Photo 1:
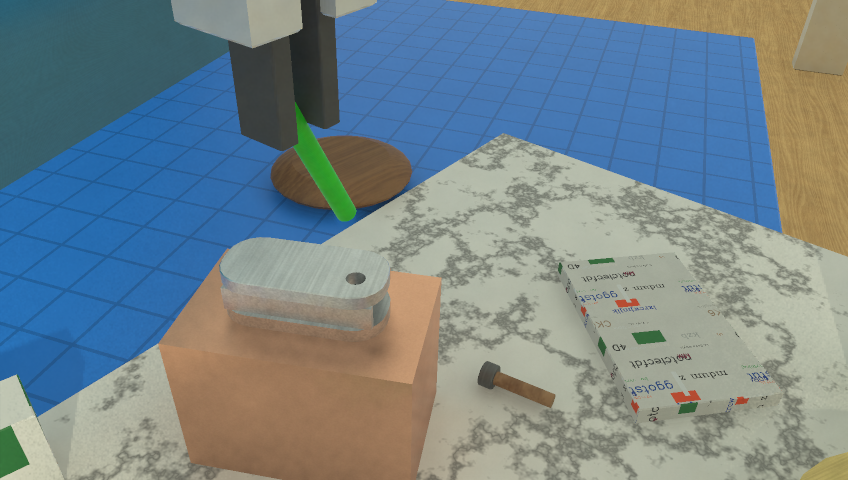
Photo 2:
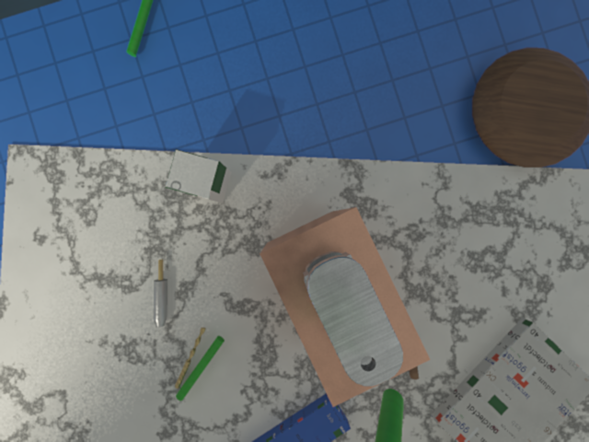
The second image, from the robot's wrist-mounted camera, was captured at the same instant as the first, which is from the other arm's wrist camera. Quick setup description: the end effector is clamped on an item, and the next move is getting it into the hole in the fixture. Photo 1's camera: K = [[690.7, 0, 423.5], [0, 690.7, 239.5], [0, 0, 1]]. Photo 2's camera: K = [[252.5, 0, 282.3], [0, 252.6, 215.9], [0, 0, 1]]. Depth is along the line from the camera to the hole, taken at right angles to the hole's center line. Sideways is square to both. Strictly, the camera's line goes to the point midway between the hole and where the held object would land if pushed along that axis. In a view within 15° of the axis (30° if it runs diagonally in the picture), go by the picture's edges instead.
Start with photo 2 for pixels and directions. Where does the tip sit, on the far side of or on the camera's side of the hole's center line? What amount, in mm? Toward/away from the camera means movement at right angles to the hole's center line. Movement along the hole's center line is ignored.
2.7 mm to the camera's side

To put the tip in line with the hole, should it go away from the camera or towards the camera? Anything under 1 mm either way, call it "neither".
Away

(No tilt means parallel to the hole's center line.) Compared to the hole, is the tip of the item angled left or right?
Right.

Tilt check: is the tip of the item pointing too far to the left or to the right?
right
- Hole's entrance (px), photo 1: (355, 278)
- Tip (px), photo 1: (346, 212)
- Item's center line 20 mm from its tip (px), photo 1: (327, 181)
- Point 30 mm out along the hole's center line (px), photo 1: (352, 213)
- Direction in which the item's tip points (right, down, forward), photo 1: [0.22, 0.50, 0.84]
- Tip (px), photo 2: (393, 398)
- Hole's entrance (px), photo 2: (368, 363)
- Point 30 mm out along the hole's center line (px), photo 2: (394, 408)
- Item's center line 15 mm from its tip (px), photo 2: (389, 428)
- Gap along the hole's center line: 29.1 mm
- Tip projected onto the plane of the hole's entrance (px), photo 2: (367, 357)
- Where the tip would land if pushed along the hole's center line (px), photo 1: (349, 275)

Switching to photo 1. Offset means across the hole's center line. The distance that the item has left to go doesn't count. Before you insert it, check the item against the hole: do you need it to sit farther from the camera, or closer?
Closer

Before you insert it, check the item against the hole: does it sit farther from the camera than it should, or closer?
Farther
